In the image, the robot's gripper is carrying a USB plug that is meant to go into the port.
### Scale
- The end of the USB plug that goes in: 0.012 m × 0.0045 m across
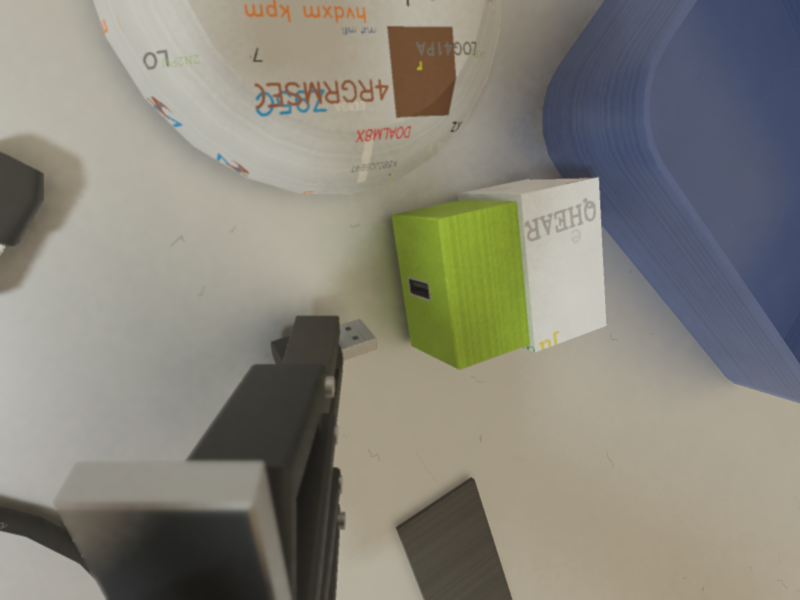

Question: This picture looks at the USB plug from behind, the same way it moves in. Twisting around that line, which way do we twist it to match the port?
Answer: Counterclockwise.

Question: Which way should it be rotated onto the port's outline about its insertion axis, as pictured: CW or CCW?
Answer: CCW

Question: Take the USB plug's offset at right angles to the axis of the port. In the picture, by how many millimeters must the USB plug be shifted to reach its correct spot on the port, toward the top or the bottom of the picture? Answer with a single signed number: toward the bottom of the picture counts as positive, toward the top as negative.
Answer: -9.2 mm

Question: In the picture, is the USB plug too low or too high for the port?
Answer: It's too low in the picture.

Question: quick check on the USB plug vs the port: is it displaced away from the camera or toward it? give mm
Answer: away from the camera, 3.6 mm
